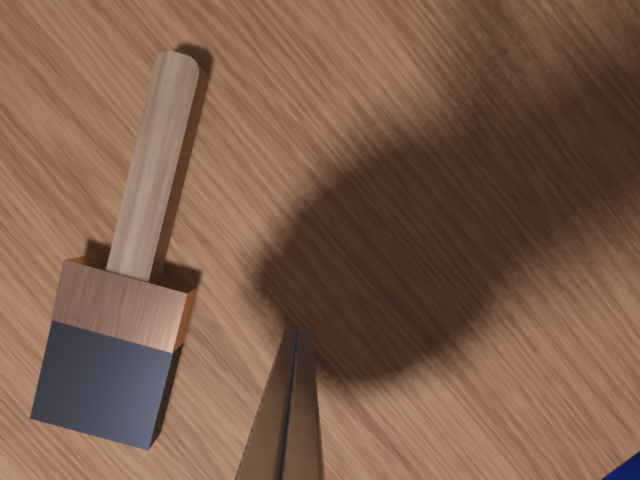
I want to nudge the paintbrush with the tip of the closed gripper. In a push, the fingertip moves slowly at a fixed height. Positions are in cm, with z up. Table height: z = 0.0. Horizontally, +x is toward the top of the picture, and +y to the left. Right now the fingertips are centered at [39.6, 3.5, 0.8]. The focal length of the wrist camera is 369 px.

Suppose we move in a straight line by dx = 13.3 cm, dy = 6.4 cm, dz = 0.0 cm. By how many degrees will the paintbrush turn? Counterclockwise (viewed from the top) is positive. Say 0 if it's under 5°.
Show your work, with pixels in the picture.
The push goes from [297, 336] to [136, 11].
In the picture, it goes mostly up.
The center of mass is at [130, 288].
The push's line passes right of the center of mass.
Pushing up, right of the center of mass, turns it counterclockwise.
Answer: 13
